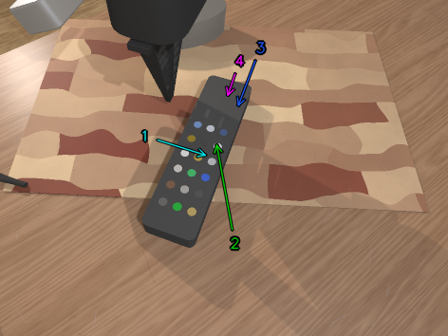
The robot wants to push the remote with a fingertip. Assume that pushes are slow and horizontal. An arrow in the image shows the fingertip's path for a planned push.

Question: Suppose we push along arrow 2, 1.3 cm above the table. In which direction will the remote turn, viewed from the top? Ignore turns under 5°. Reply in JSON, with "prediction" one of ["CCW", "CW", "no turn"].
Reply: {"prediction": "no turn"}
